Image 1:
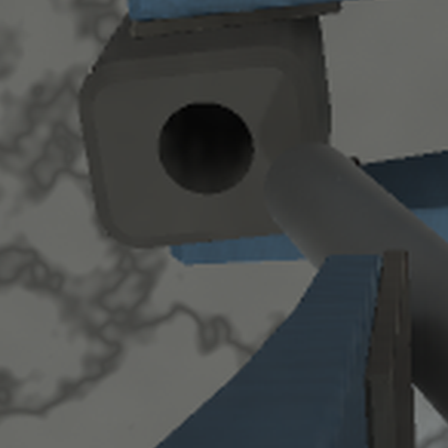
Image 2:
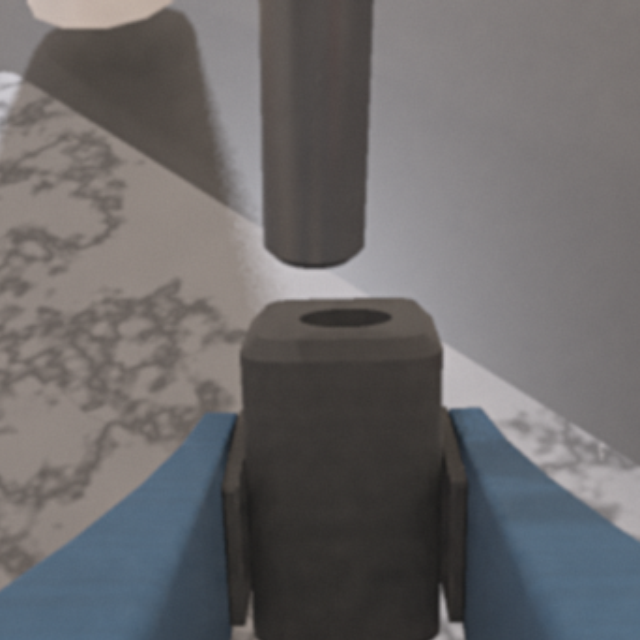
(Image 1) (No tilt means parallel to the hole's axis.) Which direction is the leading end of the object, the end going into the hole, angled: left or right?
left

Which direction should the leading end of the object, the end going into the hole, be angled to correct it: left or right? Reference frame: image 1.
right

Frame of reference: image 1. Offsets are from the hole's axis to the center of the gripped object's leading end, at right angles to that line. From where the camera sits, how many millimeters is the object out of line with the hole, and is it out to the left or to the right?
11.7 mm, to the right

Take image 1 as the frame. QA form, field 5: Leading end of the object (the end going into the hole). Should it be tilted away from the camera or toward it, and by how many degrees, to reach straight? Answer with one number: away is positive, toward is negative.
-7.1°

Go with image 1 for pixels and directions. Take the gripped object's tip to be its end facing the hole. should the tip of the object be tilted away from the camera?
no
